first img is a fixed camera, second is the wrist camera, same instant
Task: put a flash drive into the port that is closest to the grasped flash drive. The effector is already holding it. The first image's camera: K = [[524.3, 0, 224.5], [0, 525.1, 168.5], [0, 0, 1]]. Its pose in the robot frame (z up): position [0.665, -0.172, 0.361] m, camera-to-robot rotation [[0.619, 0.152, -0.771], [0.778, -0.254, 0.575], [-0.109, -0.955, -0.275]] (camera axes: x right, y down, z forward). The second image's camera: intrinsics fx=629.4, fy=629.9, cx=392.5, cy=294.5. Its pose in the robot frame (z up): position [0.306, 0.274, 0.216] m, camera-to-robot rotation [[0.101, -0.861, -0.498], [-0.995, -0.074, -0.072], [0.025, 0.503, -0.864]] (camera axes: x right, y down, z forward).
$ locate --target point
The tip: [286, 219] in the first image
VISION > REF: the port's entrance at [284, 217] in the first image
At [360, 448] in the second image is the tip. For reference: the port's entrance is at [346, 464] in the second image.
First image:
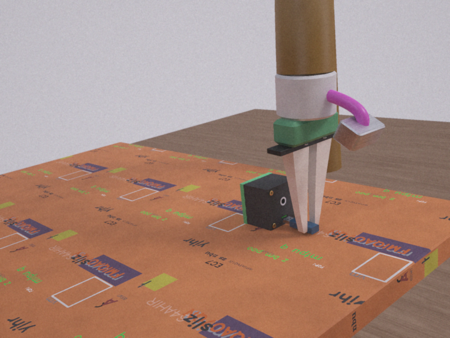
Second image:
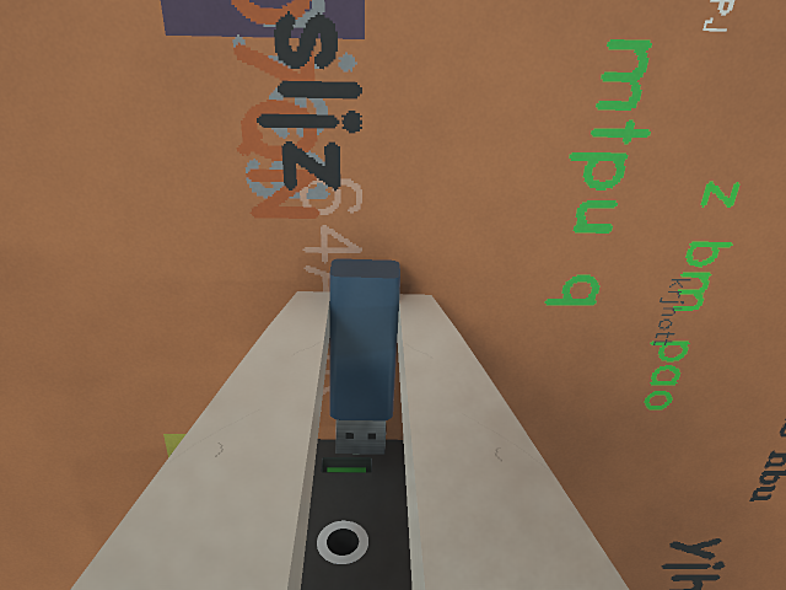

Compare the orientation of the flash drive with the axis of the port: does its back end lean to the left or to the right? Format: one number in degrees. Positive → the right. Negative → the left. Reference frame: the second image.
1

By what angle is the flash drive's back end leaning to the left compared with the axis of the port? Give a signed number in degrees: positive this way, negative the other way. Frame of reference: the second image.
-1

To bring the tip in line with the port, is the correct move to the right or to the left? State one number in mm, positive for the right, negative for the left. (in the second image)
-3.4

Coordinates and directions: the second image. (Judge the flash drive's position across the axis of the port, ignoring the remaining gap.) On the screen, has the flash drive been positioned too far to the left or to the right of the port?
It has been positioned too far to the right.

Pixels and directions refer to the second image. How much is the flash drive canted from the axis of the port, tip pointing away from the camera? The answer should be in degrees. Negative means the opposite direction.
-3

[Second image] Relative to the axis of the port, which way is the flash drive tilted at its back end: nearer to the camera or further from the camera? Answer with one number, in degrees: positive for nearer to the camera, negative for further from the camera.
-3
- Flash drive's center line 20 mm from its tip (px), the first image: [297, 223]
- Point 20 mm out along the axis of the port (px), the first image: [296, 220]
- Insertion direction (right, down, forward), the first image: [-0.67, -0.13, 0.73]
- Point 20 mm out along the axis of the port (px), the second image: [346, 402]
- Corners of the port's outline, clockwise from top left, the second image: [322, 457], [372, 457], [372, 472], [320, 472]
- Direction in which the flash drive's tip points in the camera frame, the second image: [-0.04, 0.89, 0.45]
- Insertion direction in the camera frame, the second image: [-0.03, 0.86, 0.50]
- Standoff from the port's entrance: 5.4 mm
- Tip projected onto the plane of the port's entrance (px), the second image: [360, 464]
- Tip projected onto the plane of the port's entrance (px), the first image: [282, 218]

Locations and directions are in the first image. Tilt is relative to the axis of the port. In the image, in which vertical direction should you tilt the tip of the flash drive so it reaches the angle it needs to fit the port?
Down
